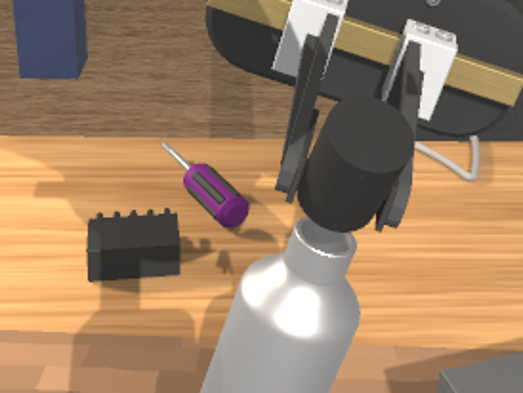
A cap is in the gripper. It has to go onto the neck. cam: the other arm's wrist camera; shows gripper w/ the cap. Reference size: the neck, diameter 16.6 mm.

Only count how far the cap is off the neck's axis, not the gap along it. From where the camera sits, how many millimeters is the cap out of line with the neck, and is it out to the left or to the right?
1.2 mm, to the left

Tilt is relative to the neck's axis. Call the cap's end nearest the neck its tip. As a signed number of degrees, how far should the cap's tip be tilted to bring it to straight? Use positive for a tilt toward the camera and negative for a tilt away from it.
+25.3°

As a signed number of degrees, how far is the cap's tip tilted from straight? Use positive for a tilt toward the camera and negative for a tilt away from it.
-25.3°

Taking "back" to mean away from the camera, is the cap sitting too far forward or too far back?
too far forward

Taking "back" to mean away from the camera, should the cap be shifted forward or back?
back

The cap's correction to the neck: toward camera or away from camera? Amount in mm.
Away from camera, 3.3 mm.
